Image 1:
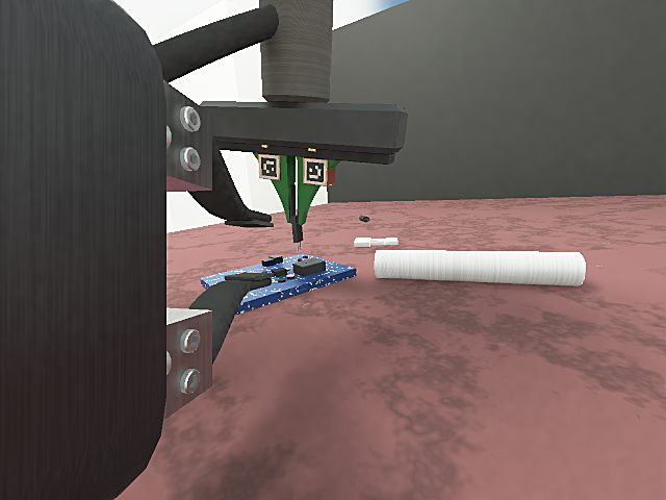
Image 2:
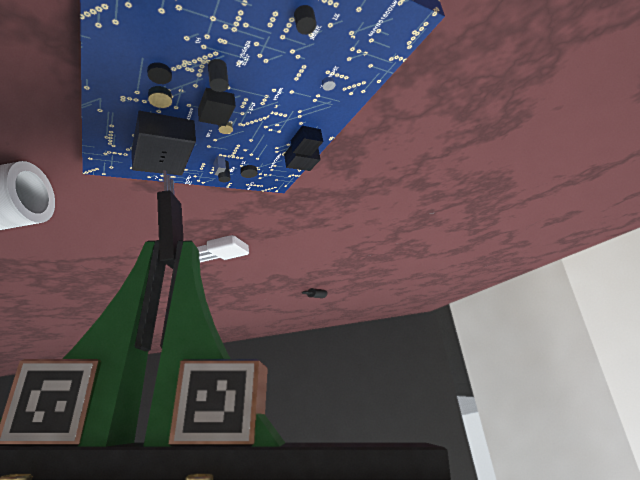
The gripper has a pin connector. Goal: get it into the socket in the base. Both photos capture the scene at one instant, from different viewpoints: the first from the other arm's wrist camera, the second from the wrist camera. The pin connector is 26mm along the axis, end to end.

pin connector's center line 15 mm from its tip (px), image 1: [297, 230]
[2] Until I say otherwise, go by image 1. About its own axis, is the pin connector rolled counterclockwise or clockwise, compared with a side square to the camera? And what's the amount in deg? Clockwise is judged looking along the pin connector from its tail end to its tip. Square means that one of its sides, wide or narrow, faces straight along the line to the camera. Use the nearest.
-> Unclear from this view: probably between 46° clockwise and 15° counterclockwise. I'd look again from closer, or from another side.
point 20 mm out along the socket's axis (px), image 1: [306, 236]
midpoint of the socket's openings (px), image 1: [308, 261]
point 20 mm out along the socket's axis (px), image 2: [165, 217]
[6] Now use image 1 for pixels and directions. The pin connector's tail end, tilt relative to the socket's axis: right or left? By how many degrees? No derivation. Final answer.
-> 0°
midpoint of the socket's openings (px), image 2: [162, 157]
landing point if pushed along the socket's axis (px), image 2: [166, 143]
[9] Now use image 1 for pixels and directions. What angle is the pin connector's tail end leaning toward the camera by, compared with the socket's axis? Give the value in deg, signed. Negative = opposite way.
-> 0
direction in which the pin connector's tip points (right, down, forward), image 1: [0.07, 0.97, 0.23]
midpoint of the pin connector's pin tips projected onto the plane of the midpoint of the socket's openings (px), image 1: [300, 264]
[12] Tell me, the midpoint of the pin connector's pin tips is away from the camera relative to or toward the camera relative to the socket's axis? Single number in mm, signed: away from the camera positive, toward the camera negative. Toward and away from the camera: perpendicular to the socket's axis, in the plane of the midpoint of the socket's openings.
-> -4
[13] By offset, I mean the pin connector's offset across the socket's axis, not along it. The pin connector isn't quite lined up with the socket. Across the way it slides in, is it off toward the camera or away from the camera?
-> toward
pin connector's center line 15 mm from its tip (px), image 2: [171, 224]
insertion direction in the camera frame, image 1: [0.07, 0.97, 0.23]
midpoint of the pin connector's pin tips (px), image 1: [299, 250]
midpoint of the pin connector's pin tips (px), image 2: [168, 175]
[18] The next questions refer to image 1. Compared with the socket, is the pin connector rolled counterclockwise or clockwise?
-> counterclockwise
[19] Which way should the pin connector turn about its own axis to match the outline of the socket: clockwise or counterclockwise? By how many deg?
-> 29° clockwise
